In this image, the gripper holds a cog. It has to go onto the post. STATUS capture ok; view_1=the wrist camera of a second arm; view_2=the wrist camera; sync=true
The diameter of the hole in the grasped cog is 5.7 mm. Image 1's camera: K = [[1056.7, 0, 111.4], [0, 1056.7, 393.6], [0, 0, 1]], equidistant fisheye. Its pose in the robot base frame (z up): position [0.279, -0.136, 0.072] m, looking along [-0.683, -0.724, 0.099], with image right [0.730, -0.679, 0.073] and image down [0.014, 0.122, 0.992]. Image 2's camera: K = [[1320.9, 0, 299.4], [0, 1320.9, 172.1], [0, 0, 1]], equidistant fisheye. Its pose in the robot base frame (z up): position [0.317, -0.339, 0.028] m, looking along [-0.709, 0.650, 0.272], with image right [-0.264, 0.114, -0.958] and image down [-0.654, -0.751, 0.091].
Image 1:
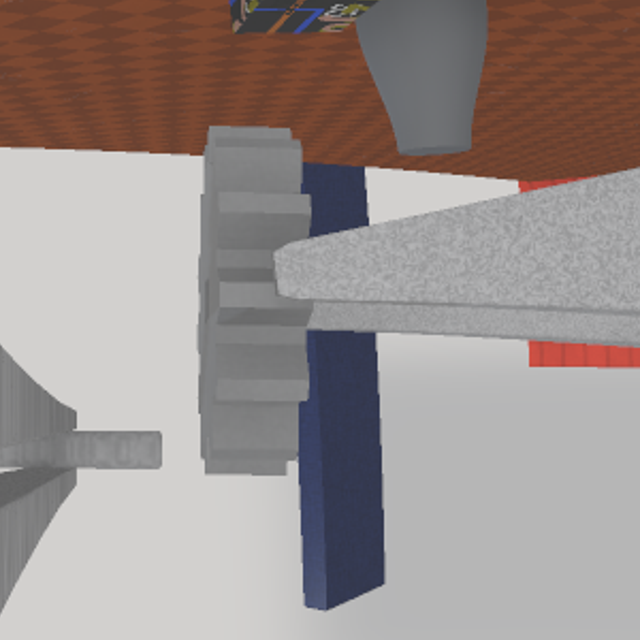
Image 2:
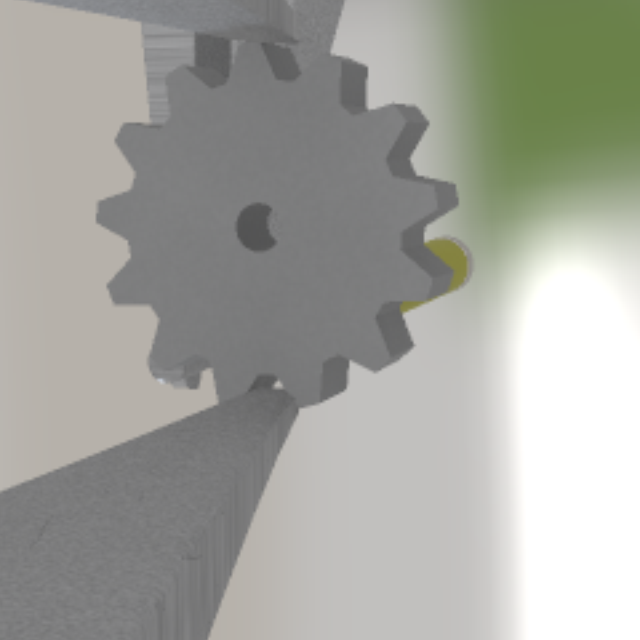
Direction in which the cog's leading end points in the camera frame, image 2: [0.35, -0.01, 0.94]
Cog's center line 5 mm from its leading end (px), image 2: (274,225)
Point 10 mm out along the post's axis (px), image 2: (130,375)
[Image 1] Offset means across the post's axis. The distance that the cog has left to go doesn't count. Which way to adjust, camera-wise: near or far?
Far.
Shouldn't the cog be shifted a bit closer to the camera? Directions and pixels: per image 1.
No
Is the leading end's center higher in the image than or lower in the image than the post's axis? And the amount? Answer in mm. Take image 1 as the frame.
Higher, 19.7 mm
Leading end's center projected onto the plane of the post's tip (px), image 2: (303,221)
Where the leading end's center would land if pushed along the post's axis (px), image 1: (165,300)
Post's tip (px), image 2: (164,363)
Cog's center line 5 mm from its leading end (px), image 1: (247,301)
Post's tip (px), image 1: (161,449)
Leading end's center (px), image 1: (206,300)
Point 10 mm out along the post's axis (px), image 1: (232,449)
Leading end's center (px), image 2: (289,223)
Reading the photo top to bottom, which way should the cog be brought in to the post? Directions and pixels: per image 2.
Toward the bottom
